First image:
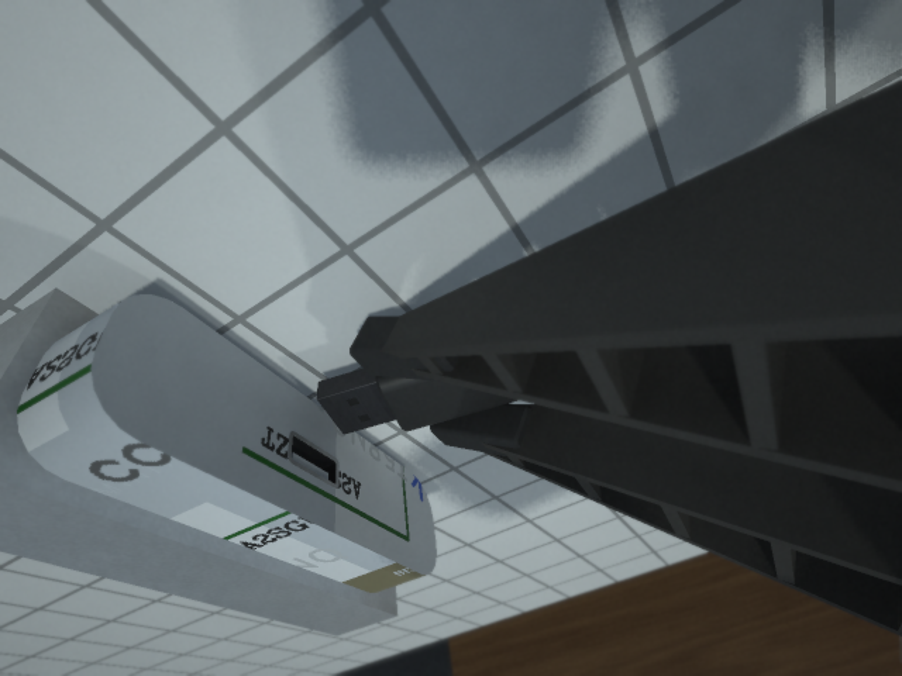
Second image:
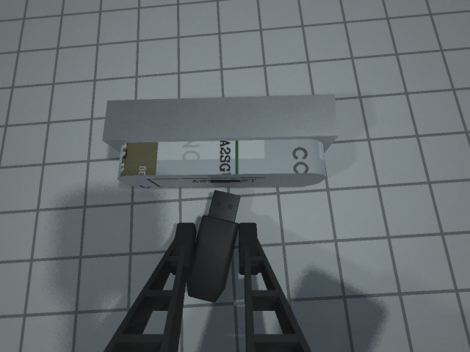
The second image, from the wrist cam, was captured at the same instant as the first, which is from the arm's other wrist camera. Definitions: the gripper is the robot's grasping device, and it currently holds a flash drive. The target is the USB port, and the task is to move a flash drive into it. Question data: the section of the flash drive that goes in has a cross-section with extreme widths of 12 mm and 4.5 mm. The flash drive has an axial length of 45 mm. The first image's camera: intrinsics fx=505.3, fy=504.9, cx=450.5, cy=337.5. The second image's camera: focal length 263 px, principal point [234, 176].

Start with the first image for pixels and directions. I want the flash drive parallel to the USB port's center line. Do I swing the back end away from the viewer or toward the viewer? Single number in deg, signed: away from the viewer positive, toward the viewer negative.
-10
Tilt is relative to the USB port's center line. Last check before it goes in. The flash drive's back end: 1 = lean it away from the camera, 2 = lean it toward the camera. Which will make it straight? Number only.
2
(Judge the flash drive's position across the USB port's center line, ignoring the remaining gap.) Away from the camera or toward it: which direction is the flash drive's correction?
Toward the camera.
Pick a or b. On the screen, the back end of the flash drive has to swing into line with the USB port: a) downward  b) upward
b
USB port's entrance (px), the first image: [315, 460]
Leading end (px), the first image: [330, 409]
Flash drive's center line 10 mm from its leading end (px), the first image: [379, 394]
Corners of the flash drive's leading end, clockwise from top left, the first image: [317, 380], [343, 417], [343, 435], [315, 399]
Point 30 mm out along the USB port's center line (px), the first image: [460, 396]
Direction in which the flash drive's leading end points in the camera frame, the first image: [-0.95, 0.28, 0.09]
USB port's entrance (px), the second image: [225, 181]
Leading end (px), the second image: [227, 193]
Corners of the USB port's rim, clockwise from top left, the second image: [209, 180], [239, 179], [239, 182], [211, 182]
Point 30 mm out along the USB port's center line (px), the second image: [224, 255]
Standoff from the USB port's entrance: 3.5 mm
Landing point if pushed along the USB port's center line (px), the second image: [227, 186]
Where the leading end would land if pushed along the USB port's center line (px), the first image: [316, 415]
